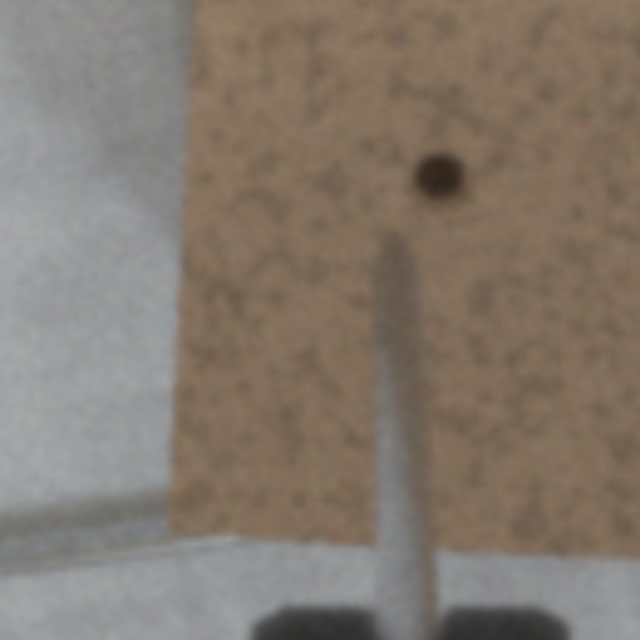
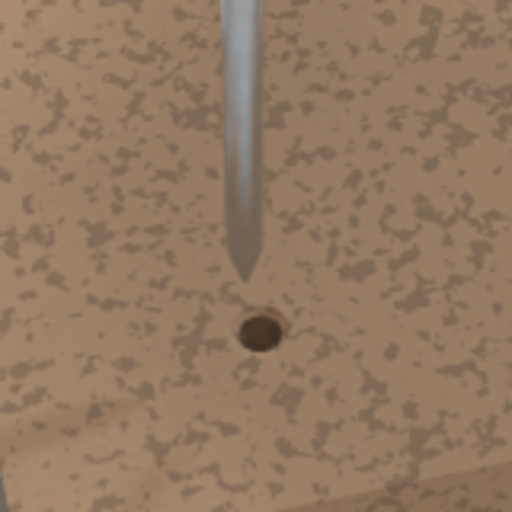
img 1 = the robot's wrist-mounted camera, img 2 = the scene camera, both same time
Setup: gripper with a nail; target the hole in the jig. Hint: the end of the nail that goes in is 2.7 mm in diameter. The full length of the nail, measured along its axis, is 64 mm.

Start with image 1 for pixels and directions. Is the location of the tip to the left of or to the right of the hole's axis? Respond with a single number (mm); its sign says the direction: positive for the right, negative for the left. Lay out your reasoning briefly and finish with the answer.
Tip at (394, 232), hole at (439, 180)
Gap along the axis ≈ 10.3 mm
Pushed straight in, it lands at (392, 160)
Its miss has a component of 46.2 px to the left
Scale that way ≈ 16.03 px/mm
Offset = 46.2 / 16.03 = 2.9 mm
=> -2.9
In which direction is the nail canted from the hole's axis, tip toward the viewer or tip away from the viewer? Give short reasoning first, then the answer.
If it were straight, the nail would be seen about 26° from end-on
It's seen about 29° from end-on
Its tail end leans 29 - 26 = 3° away from the viewer, so its tip points toward the viewer
=> toward
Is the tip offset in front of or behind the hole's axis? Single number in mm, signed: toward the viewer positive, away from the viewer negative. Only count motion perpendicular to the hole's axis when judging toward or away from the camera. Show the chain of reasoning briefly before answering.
Image 1: tip at (394, 232), hole at (439, 180)
Image 2: tip at (245, 281), hole at (259, 329)
Let g be the gap along the axis, d the offset away from image 1's camera, and s the offset to the right in image 1
s ≈ -2.9 mm
In image 1 it looks 2.8 mm out along the axis: 0.42 g + 0.91 d + 0.02 s = 2.8
In image 2 it looks 3.5 mm out along the axis: 0.59 g + 0.22 d + 0.78 s = 3.5
Solving: g = 10.4 mm, d = -1.7 mm
=> 1.7
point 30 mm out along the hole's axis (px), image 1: (459, 428)
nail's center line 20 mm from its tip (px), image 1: (401, 426)
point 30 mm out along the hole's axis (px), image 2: (234, 63)
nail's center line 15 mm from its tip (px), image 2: (243, 143)
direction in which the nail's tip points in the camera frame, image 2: [0.01, 0.59, 0.81]
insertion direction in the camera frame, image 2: [0.06, 0.58, 0.82]
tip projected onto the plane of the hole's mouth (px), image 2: (253, 365)
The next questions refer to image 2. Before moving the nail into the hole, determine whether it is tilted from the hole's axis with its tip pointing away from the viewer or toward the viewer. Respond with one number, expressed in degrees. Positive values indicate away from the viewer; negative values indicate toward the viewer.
-1
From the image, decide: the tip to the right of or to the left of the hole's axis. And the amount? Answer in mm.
left, 0.7 mm
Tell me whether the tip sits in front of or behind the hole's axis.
in front
